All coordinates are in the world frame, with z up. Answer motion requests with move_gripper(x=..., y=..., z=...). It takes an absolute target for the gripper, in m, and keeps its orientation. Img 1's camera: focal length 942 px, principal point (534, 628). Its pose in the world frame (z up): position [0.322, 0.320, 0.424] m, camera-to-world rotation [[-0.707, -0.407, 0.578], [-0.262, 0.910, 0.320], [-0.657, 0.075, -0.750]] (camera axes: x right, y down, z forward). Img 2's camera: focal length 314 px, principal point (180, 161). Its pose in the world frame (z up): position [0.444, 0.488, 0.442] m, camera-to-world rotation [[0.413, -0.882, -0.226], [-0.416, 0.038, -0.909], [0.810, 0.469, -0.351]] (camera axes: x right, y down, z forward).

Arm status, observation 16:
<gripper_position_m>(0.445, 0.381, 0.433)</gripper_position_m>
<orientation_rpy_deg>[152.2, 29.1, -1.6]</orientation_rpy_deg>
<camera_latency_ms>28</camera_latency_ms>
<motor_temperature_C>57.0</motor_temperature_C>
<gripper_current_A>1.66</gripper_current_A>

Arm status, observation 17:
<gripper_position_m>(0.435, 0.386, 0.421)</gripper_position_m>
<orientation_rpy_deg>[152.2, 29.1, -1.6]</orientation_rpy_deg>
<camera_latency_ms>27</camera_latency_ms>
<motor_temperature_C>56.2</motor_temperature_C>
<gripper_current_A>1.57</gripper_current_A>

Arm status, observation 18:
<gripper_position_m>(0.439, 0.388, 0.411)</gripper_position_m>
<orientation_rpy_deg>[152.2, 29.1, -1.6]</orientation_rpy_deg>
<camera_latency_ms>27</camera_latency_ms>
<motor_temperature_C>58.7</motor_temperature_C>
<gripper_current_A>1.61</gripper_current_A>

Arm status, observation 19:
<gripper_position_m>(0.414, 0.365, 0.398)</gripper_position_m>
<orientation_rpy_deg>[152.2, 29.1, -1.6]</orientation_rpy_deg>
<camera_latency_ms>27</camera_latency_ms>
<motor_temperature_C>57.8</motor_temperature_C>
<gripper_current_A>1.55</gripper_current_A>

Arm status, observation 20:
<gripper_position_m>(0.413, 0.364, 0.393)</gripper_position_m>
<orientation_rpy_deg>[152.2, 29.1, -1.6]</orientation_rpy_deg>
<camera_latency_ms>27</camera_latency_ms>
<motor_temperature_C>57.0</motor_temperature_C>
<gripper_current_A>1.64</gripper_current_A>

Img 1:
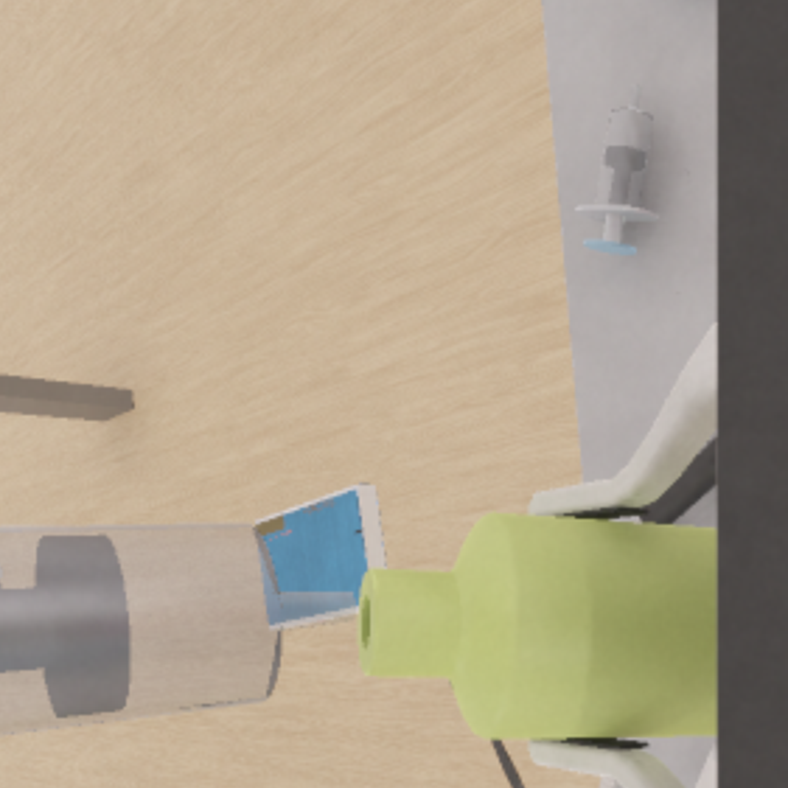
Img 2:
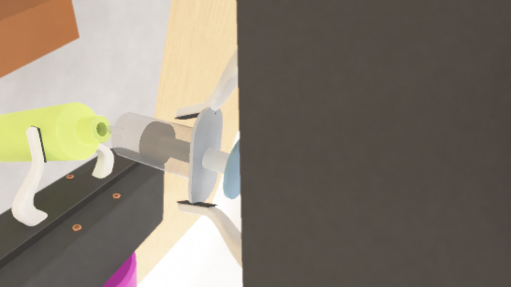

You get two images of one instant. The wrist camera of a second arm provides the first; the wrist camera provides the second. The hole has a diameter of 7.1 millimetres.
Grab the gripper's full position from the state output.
(0.413, 0.364, 0.393)

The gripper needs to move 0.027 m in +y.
move_gripper(x=0.413, y=0.391, z=0.393)

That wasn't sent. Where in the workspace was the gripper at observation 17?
(0.435, 0.386, 0.421)
